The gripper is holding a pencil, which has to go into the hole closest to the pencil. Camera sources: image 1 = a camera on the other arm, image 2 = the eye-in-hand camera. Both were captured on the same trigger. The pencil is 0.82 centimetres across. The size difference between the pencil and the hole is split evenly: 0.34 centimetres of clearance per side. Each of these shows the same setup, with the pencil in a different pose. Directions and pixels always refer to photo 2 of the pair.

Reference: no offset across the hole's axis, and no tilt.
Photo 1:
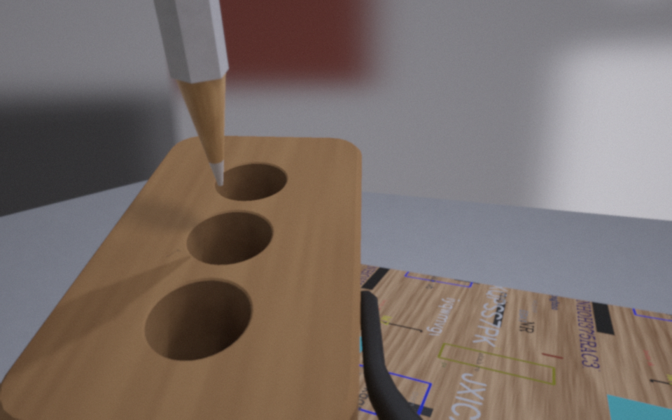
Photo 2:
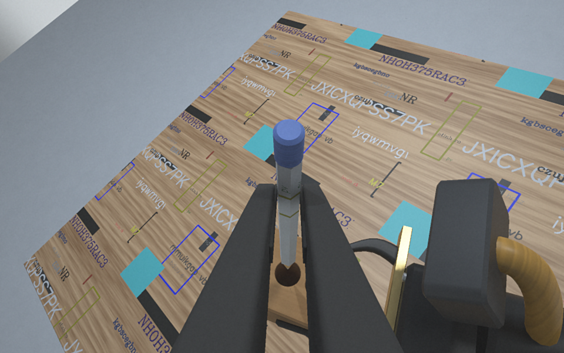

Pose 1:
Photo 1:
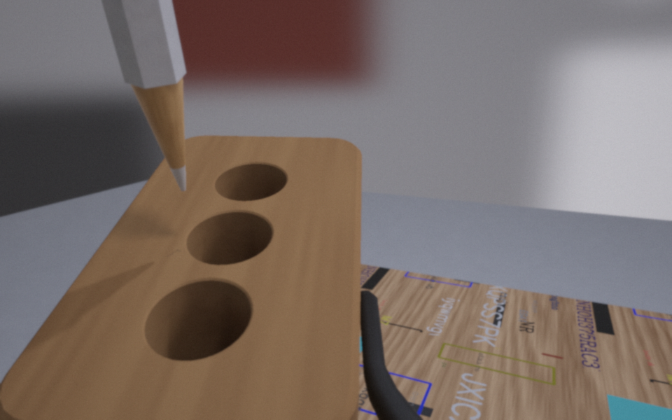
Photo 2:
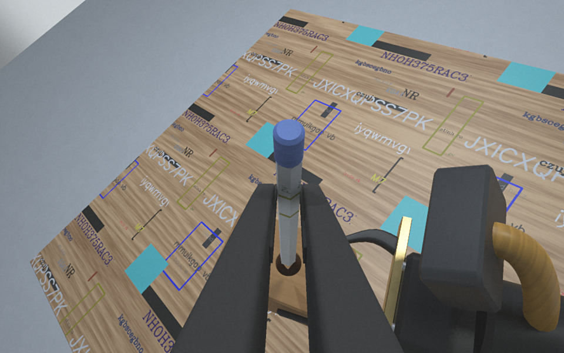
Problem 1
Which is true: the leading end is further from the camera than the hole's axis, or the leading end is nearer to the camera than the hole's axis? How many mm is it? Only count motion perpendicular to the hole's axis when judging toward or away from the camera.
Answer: Nearer, 5.9 mm
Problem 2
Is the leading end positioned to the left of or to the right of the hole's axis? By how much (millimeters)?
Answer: Left, 0.5 mm

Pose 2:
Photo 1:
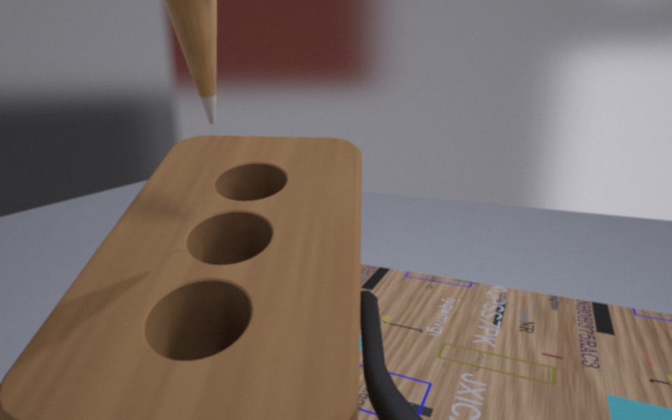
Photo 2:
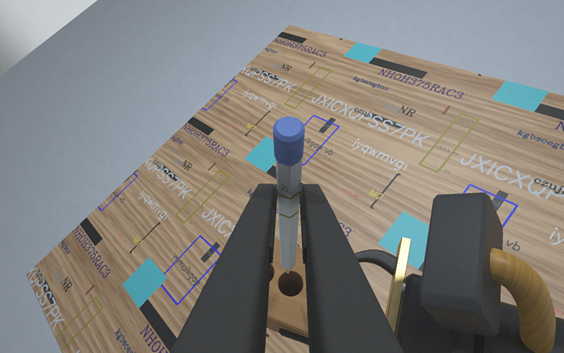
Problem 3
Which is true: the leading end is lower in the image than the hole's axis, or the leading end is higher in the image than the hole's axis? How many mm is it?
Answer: Higher, 0.5 mm
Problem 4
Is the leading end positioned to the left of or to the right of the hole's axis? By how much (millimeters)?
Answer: Left, 1.7 mm
